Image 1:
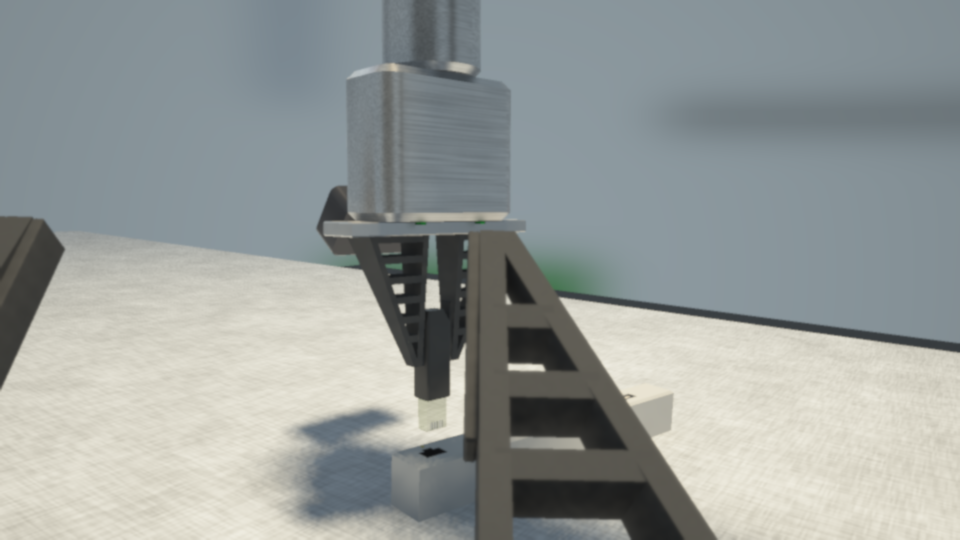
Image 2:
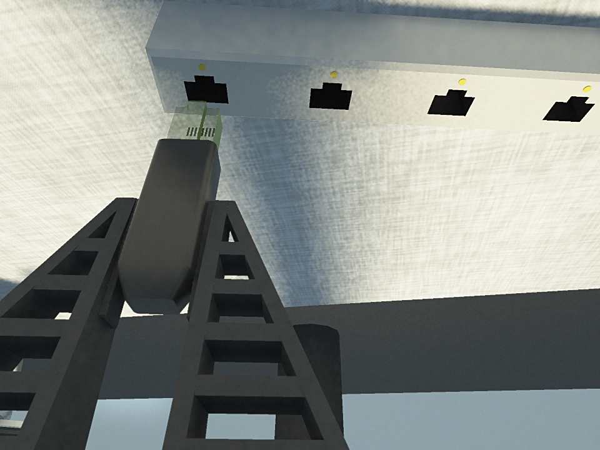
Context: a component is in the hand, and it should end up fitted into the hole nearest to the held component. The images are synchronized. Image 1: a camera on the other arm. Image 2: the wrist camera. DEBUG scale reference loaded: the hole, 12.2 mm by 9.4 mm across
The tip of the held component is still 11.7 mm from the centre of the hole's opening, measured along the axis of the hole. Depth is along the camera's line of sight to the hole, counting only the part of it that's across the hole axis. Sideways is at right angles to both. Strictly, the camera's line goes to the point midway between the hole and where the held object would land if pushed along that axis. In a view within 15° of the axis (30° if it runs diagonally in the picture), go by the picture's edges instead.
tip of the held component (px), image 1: (432, 427)
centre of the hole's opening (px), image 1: (433, 452)
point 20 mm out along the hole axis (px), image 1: (434, 411)
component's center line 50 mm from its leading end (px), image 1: (431, 322)
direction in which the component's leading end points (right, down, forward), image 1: [0.00, 1.00, 0.09]
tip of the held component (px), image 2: (200, 117)
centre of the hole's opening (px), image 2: (206, 92)
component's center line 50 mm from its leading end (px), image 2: (160, 277)
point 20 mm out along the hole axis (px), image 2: (195, 141)
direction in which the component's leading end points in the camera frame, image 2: [0.01, -0.81, 0.59]
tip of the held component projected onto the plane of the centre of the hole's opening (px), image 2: (206, 89)
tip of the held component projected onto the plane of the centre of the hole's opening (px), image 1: (431, 451)

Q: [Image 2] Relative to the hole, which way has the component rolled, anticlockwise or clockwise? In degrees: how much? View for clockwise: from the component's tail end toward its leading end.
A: anticlockwise, 1.0 degrees

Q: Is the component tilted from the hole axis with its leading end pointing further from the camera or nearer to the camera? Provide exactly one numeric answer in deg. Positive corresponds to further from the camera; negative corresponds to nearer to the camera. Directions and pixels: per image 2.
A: 2.8

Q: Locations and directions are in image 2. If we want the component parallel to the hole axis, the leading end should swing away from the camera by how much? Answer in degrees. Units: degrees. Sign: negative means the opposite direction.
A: -2.8

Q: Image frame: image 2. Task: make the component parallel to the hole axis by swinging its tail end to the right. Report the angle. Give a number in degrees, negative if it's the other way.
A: 0.7

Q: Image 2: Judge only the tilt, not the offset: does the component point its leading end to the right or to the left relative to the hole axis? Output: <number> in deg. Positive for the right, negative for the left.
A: 0.7

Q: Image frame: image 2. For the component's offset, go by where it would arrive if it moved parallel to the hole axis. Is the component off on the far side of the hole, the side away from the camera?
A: No

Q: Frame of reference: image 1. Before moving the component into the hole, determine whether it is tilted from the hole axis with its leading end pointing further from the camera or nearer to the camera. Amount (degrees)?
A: nearer, 2.4 degrees

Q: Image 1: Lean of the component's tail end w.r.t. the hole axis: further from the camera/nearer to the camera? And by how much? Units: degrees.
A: further, 2.4 degrees
